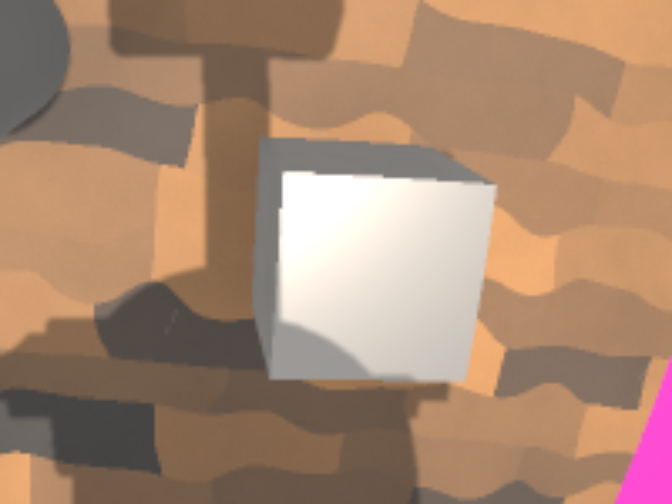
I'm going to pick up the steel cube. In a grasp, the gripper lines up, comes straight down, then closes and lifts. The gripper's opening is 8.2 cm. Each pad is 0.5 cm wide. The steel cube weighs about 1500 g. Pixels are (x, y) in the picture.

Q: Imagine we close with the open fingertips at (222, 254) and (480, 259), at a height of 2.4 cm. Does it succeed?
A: Yes
